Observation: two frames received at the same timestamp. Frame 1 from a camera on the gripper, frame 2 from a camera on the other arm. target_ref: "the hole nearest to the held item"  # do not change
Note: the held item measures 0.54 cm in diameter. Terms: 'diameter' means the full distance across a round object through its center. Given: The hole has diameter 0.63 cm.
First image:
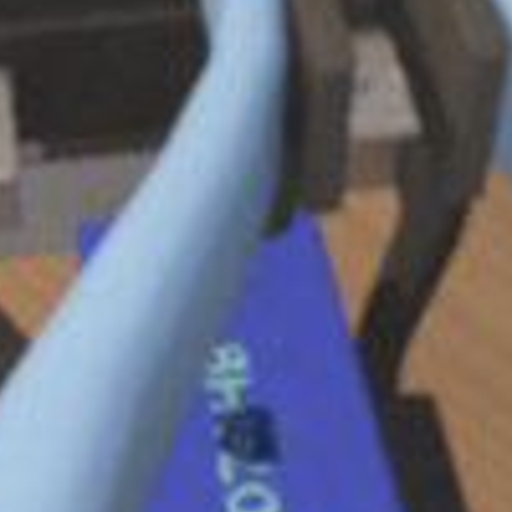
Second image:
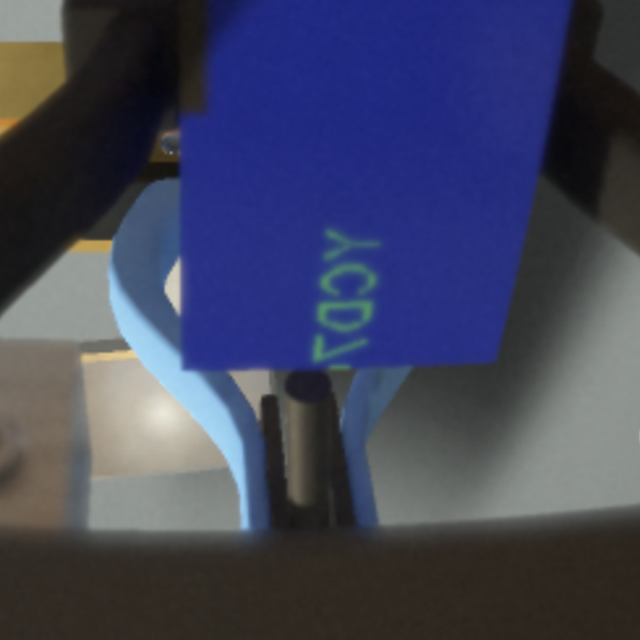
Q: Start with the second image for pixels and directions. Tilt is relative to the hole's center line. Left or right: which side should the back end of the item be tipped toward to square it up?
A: Left
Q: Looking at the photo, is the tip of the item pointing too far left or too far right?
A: It's pointing too far left.
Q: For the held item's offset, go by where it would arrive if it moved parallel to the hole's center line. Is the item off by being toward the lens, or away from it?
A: Toward the lens, 1 mm.
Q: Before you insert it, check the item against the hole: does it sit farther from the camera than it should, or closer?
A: Closer
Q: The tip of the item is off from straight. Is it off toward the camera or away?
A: toward
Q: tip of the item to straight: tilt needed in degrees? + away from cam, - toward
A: +5°
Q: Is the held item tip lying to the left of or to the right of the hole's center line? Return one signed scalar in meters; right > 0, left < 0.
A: 0.000
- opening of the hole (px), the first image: x=254, y=431
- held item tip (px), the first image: x=262, y=211
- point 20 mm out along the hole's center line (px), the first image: x=261, y=293
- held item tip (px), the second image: x=307, y=384
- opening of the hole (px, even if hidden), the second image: x=324, y=177
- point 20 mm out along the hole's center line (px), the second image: x=311, y=322
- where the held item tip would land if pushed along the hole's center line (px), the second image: x=326, y=186
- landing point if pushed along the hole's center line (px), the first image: x=252, y=417
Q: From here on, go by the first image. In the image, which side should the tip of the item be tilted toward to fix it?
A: Right
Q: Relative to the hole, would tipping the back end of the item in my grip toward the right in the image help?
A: No
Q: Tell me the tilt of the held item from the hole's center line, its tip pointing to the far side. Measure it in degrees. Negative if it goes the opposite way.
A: 3
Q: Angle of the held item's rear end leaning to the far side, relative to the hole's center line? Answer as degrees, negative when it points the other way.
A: -3
